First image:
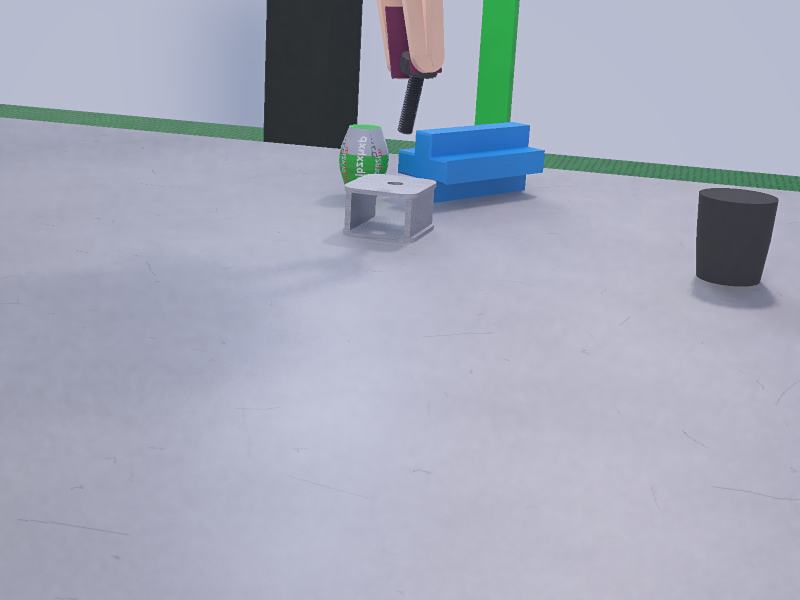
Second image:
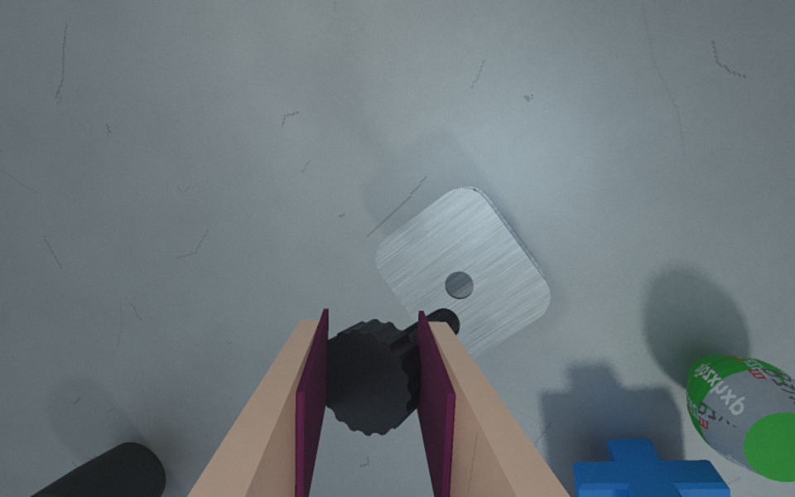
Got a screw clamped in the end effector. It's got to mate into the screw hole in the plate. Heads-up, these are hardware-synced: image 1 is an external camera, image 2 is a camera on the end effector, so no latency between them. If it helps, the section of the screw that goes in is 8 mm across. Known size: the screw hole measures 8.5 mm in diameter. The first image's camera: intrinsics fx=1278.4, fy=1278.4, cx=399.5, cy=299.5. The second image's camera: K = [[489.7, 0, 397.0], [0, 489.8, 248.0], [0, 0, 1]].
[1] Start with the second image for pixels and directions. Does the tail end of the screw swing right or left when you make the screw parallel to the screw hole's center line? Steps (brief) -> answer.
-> Tip at [445, 323]
30 mm back along its center line: [386, 365]
If it were straight, that would be at [427, 371]
The difference has a component of 42.0 px left
At about 5.25 px/mm, that's 42.0 / 5.25 = 8.0 mm
Its tail end leans asin(8.0 / 30) = 15° that way, so its tip points right
Answer: right
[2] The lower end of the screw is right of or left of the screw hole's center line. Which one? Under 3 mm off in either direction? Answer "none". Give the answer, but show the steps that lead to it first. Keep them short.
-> Tip at [445, 323], screw hole at [459, 285]
Gap along the axis ≈ 26.5 mm
Pushed straight in, it lands at [455, 296]
Its miss has a component of 3.4 px left
Scale that way ≈ 3.4 px/mm
Offset = 3.4 / 3.4 = 1.0 mm
Answer: none
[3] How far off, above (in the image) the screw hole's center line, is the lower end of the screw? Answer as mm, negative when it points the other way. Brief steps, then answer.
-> Tip at [445, 323], screw hole at [459, 285]
Gap along the axis ≈ 26.5 mm
Pushed straight in, it lands at [455, 296]
Its miss has a component of 11.3 px down in the image
Scale that way ≈ 3.3 px/mm
Offset = 11.3 / 3.3 = 3.4 mm
Answer: -3.4
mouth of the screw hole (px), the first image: [395, 183]
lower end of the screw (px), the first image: [404, 131]
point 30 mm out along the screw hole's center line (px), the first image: [398, 124]
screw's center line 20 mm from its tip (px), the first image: [413, 94]
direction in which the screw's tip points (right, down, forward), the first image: [-0.20, 0.86, 0.48]
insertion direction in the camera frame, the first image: [-0.05, 0.96, 0.28]
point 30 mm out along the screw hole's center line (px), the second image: [448, 313]
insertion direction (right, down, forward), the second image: [0.21, -0.15, 0.97]
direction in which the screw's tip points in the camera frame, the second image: [0.46, -0.13, 0.88]
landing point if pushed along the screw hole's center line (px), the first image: [402, 183]
